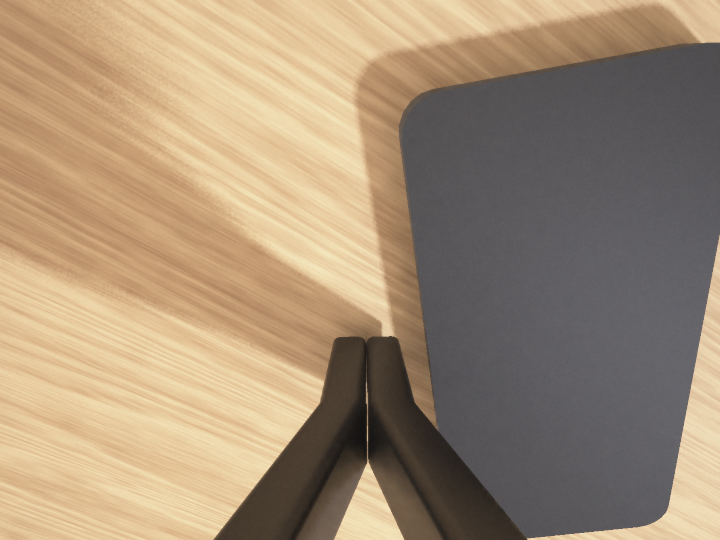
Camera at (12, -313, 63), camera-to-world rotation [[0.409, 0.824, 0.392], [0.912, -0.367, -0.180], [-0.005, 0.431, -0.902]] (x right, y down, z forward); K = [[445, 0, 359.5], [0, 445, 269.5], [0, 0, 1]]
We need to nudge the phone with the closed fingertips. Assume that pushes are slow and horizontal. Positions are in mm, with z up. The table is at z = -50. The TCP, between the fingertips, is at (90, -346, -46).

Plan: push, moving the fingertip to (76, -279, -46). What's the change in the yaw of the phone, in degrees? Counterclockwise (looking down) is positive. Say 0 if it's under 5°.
-33

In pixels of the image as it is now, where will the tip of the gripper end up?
(577, 244)

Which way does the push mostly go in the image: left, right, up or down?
right

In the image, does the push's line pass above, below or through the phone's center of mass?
Above it
